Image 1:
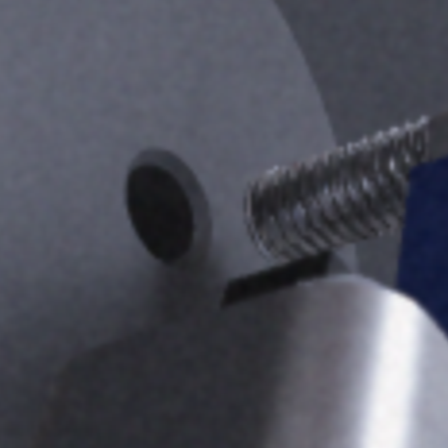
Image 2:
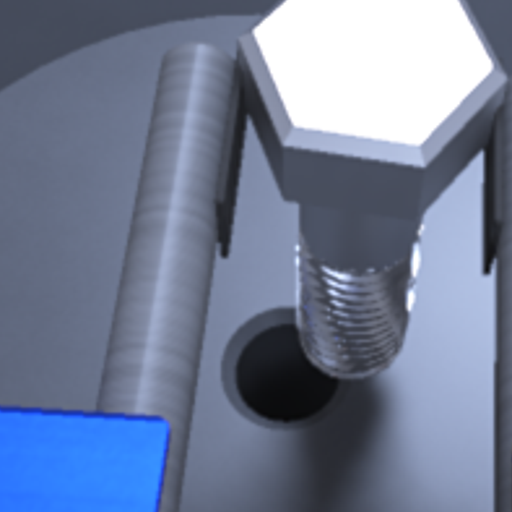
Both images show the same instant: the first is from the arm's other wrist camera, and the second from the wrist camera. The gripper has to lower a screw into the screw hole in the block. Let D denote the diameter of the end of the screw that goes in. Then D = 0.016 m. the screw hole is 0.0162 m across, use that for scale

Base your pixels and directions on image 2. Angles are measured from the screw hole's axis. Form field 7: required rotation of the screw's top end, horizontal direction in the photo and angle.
Left, 2.6°

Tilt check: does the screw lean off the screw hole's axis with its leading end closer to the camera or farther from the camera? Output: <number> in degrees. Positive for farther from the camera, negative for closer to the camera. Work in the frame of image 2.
0.5
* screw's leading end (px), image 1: [270, 220]
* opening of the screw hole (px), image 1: [170, 208]
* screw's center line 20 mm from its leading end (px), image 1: [379, 185]
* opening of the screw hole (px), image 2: [287, 366]
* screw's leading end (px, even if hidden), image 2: [352, 330]
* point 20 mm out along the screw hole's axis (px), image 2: [279, 305]
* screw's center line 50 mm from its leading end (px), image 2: [366, 138]
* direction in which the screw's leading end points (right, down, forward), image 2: [-0.08, 0.58, 0.81]
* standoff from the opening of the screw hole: 11.8 mm
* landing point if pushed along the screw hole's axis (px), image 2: [353, 365]
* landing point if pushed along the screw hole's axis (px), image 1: [210, 242]

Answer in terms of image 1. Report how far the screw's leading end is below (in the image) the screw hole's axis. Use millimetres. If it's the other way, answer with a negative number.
7.5

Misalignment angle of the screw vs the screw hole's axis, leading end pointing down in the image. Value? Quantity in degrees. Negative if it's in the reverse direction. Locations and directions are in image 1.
-2.1

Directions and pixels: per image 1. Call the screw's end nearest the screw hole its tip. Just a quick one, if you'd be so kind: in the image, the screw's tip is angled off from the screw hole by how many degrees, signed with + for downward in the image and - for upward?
-2.1°
